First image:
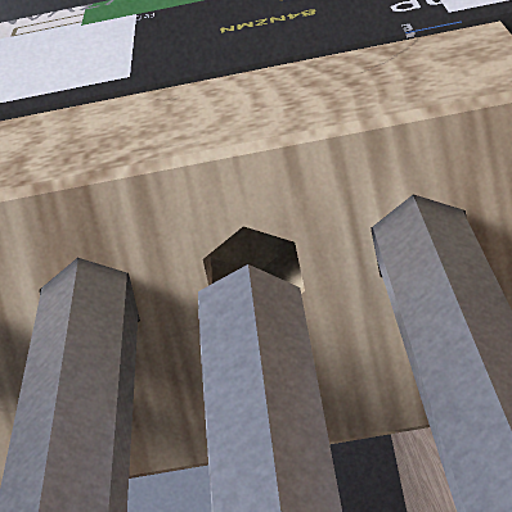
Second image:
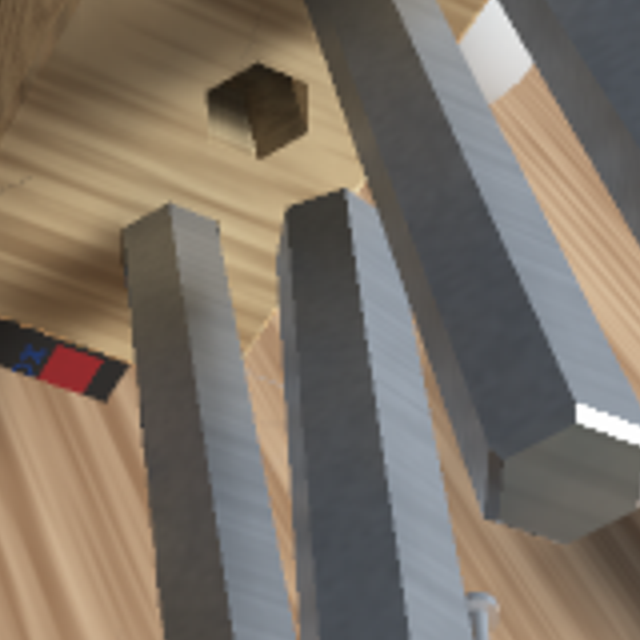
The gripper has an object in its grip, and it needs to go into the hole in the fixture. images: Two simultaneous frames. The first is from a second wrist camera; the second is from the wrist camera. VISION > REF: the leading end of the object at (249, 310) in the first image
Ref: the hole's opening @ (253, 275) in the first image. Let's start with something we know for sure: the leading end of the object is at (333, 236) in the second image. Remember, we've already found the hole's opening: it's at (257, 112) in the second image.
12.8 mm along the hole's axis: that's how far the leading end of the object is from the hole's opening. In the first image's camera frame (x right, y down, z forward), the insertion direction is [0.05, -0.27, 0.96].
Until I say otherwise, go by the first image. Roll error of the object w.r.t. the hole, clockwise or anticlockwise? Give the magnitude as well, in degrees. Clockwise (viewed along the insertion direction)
Clockwise, 9°

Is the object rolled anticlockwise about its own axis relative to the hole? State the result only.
No

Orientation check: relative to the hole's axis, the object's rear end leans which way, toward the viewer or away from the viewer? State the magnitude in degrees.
Away, 7°

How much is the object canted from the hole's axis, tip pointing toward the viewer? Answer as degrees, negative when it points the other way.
7

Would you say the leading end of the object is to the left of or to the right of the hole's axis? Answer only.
Left

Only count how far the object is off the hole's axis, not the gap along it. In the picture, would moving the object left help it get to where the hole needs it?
No

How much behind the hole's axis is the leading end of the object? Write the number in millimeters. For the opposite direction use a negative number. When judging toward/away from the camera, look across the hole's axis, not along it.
-3.3

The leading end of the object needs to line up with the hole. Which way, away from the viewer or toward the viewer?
Away
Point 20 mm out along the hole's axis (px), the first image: (269, 407)
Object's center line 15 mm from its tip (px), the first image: (267, 453)
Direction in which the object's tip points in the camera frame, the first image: [0.03, -0.39, 0.92]
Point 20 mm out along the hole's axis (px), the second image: (304, 294)
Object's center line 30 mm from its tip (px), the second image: (379, 600)
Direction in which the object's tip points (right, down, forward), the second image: [0.03, -0.39, 0.92]
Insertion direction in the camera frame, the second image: [-0.09, -0.45, 0.89]
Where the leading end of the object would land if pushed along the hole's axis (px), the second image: (300, 126)
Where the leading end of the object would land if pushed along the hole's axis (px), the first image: (241, 235)

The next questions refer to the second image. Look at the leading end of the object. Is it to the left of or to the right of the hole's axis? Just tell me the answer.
Right

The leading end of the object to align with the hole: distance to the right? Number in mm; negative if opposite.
-2.7
